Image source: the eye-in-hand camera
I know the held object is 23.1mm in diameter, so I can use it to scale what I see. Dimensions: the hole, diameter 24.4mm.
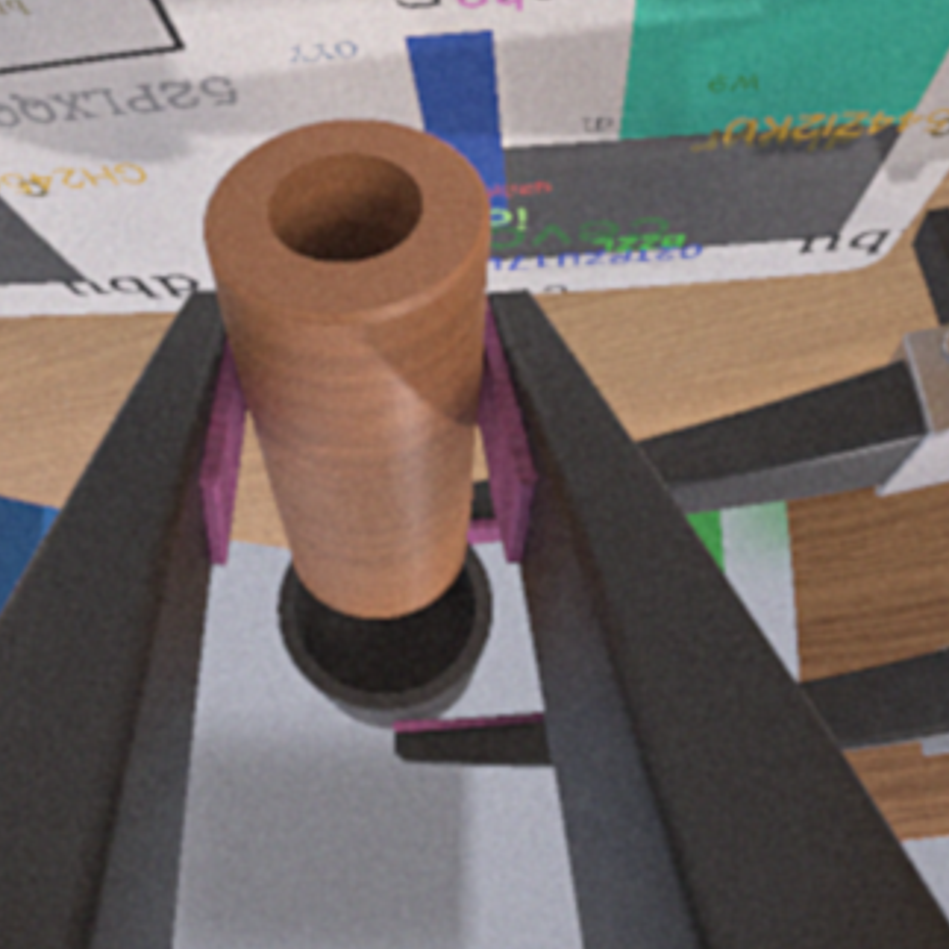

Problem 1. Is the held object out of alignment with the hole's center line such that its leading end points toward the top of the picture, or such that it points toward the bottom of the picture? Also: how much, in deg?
Down, 10 degrees

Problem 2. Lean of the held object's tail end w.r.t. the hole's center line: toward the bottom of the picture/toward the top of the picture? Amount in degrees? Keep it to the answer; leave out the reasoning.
Up, 10 degrees

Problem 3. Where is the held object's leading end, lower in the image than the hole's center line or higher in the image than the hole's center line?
Higher

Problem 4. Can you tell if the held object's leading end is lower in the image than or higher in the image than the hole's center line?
Higher
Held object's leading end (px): (377,535)
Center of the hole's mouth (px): (384,606)
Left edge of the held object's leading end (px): (289,535)
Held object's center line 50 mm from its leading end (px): (353,287)
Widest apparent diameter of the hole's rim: 182 px
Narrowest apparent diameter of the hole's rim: 172 px
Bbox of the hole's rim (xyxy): [295, 521, 475, 693]
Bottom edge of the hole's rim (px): (385,694)
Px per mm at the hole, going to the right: 7.5
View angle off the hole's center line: 11 degrees

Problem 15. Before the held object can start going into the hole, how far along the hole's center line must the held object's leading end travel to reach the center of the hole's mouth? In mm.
Unclear when looking along the axis: probably 0 to 12 mm. A side view would help.
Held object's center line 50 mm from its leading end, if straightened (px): (347,374)
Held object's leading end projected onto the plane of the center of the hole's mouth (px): (380,548)
